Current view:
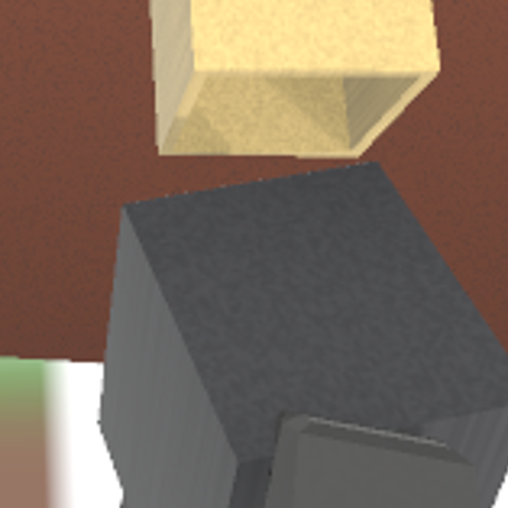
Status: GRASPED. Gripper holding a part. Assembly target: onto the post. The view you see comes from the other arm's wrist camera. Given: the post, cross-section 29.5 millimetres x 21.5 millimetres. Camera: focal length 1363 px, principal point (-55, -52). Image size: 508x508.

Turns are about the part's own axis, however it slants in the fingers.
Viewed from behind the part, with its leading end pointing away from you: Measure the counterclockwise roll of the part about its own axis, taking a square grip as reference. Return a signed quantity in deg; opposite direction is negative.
-10
